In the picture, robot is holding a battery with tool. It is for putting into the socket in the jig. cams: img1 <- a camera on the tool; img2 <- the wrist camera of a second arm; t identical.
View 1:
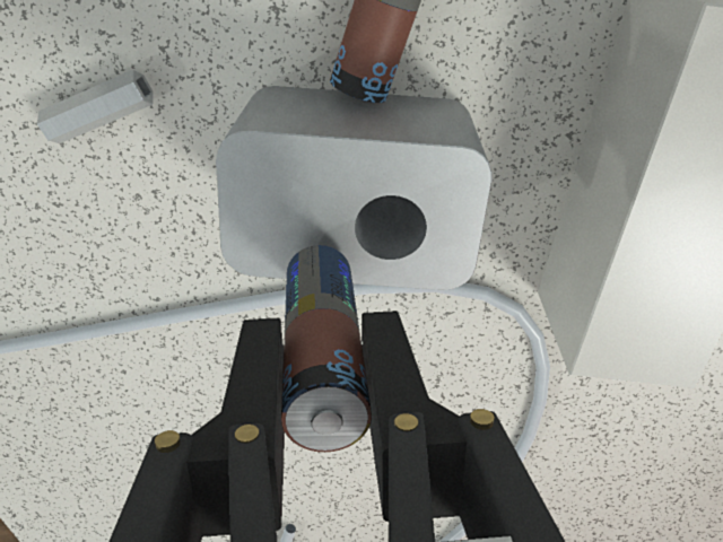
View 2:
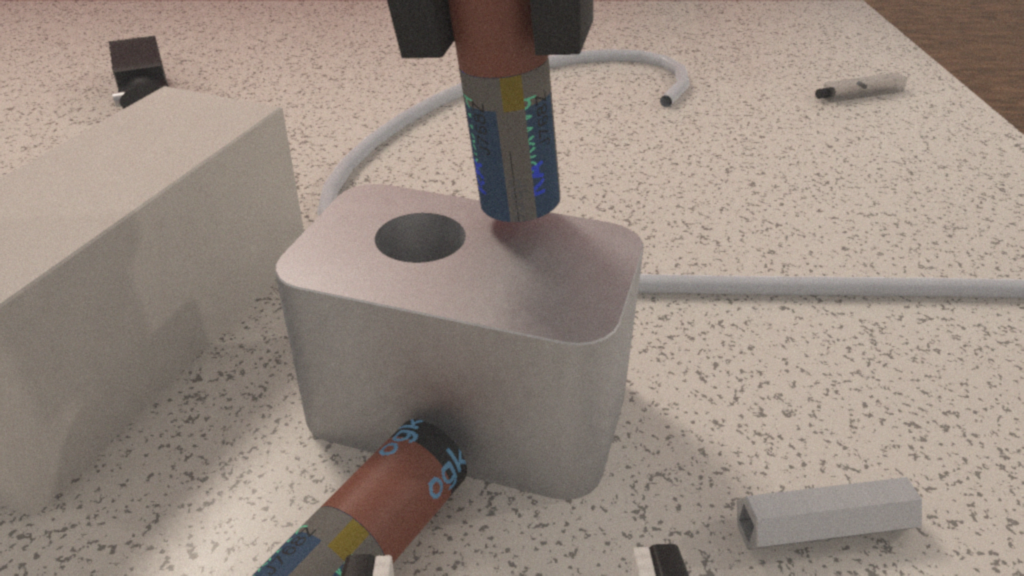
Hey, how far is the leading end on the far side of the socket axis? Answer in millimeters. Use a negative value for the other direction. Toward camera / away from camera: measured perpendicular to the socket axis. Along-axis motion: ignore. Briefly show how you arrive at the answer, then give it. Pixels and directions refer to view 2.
View 2: leading end at (520, 201), socket at (420, 236)
View 1: leading end at (318, 273), socket at (390, 228)
Let g be the gap along the axis, d the offset away from view 2's camera, and s the offset to the right in view 2
s ≈ 26.1 mm
In view 2 it looks 7.6 mm out along the axis: 0.84 g + 0.55 d - 0.04 s = 7.6
In view 1 it looks 14.2 mm out along the axis: 0.45 g + 0.87 d + 0.22 s = 14.2
Solving: g = 5.9 mm, d = 6.7 mm
So: +6.7
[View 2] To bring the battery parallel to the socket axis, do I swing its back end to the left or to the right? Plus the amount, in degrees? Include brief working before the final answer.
Leading end at (520, 201)
50 mm back along its center line: (497, 9)
If it were straight, that would be at (524, 7)
The difference has a component of 27.0 px to the left
At about 4.48 px/mm, that's 27.0 / 4.48 = 6.0 mm
Its back end leans asin(6.0 / 50) = 7° that way, so its leading end points to the right
So: right, 7°
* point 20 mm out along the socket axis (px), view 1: (391, 258)
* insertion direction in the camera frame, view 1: [0.03, -0.51, 0.86]
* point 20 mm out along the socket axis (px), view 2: (415, 167)
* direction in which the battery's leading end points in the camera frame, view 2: [0.11, 0.79, 0.60]
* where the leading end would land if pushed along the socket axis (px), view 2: (520, 220)
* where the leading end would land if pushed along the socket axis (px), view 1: (320, 264)
